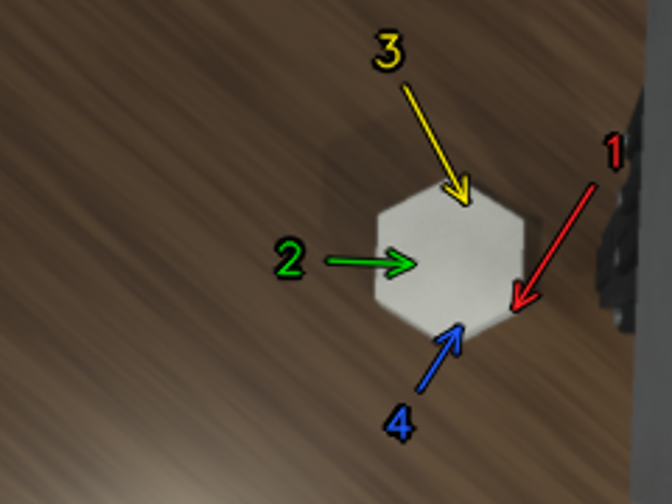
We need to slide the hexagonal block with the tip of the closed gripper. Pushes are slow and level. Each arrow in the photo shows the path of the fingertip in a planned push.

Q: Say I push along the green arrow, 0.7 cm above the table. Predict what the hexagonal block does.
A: It slides along with almost no turn.
